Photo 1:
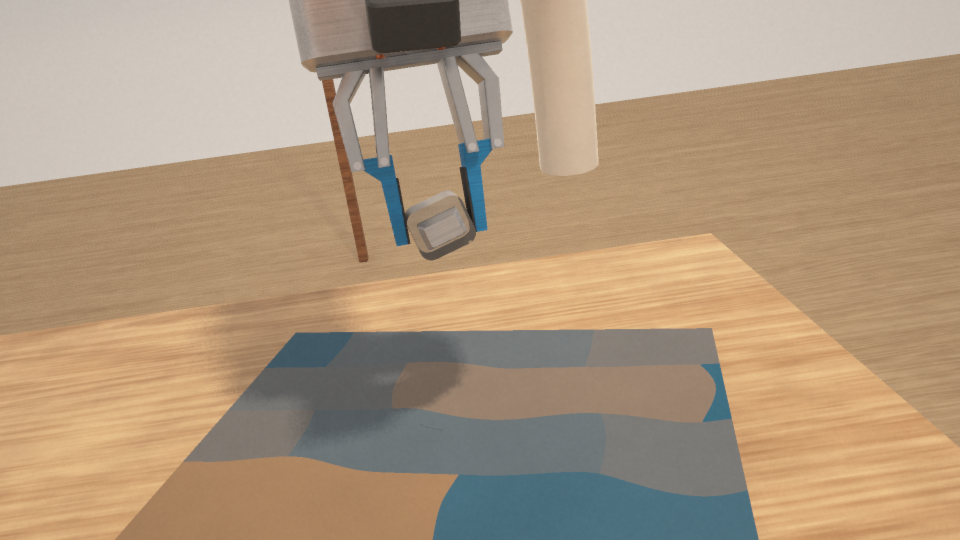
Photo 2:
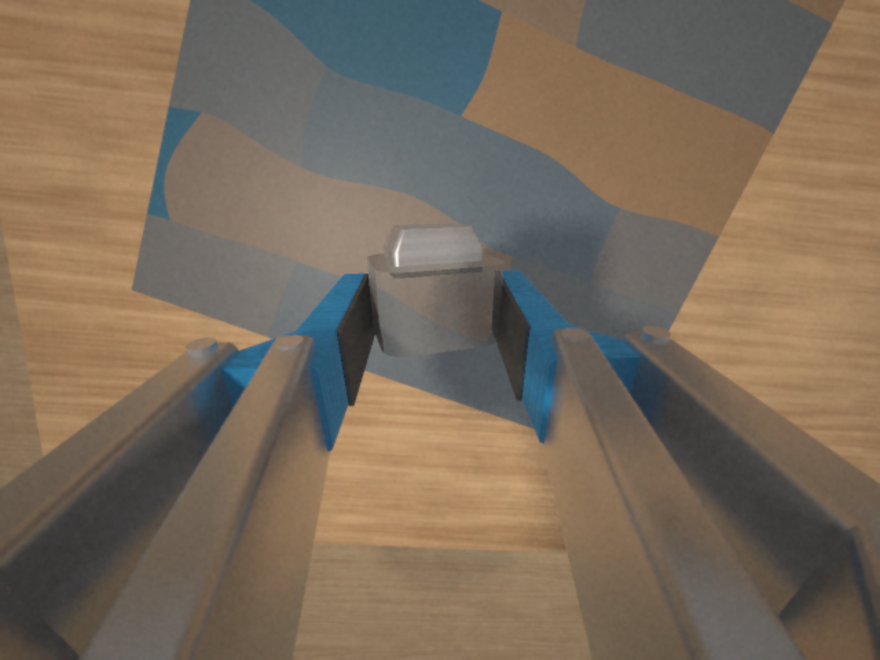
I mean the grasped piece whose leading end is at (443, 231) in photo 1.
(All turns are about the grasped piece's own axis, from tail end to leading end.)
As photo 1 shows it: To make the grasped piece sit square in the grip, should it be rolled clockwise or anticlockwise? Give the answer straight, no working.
clockwise

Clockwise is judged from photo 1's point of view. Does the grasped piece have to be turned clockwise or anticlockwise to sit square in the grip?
clockwise

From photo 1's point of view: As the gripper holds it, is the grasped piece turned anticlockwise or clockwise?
anticlockwise

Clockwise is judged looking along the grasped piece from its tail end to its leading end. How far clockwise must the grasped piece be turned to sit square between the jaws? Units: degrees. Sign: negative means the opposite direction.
-16
